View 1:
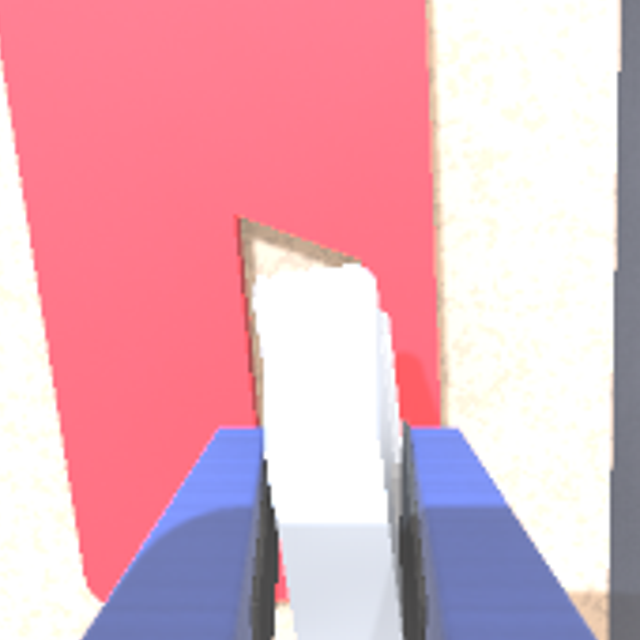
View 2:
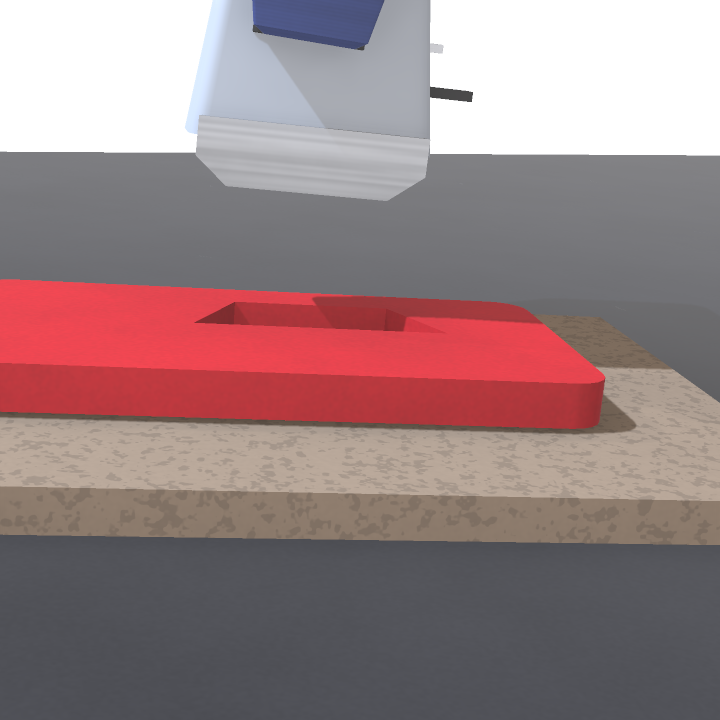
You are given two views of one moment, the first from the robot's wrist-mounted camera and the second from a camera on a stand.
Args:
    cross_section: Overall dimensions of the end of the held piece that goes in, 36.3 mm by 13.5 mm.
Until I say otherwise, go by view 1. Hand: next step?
Tilt the held piece's back end 2° toward the viewer, pivoting on its leading end. Turn it 3° clockwise, as seen from its back end. Shift the held piece 4 mm to the left and 4 mm away from the viewer. Then push it straight in.
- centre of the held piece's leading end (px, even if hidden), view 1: [338, 396]
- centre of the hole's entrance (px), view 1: [307, 353]
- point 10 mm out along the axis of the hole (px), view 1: [305, 386]
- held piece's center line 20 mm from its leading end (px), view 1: [340, 493]
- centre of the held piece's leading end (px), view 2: [302, 189]
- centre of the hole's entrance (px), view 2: [316, 316]
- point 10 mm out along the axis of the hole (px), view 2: [321, 255]
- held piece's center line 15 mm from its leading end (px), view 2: [312, 94]
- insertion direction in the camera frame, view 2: [-0.08, 0.96, 0.26]
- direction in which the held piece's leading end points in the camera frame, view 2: [-0.12, 0.96, 0.25]
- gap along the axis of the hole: 20 mm
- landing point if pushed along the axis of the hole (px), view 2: [294, 309]
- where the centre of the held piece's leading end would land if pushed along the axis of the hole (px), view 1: [338, 329]
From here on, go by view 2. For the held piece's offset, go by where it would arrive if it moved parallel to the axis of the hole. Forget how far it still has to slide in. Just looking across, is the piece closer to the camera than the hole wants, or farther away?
farther away
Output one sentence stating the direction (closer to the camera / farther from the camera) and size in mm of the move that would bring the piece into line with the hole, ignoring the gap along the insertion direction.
Move it 4 mm closer to the camera.
